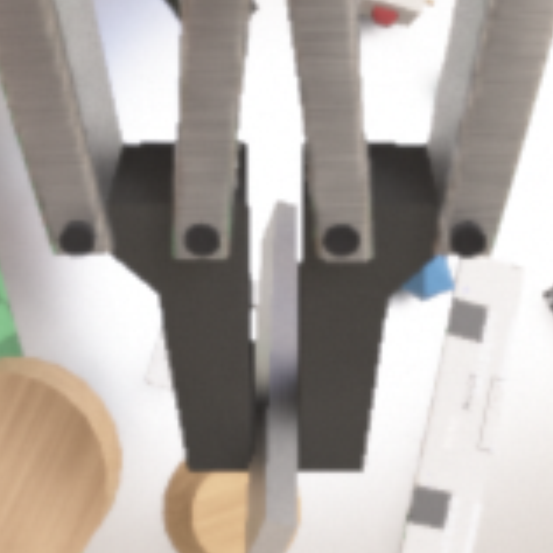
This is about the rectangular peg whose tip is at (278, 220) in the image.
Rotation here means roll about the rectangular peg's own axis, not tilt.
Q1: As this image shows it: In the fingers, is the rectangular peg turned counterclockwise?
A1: No
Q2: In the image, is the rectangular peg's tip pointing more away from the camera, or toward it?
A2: Away
